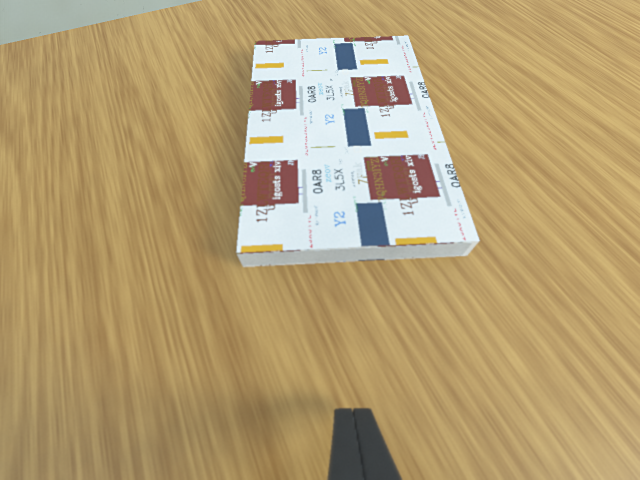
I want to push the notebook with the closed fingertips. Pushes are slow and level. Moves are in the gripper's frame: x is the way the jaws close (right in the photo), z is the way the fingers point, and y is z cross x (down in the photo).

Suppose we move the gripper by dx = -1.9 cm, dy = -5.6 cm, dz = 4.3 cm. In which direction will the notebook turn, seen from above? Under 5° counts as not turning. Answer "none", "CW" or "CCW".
CW

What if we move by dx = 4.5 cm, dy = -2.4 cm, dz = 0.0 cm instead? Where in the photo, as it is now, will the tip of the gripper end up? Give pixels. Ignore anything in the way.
[520, 330]
